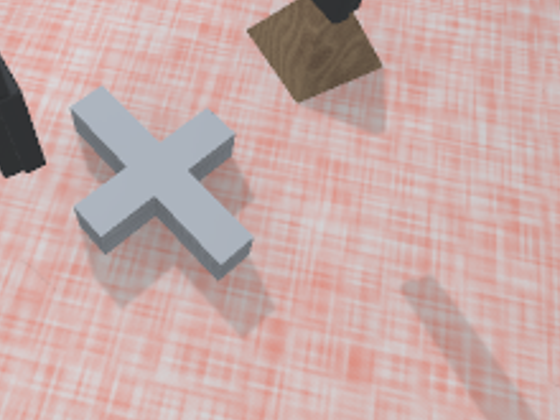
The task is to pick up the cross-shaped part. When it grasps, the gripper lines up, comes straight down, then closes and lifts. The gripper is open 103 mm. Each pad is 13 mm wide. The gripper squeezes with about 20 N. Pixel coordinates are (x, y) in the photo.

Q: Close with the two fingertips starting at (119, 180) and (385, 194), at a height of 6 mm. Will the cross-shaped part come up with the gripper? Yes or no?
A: No
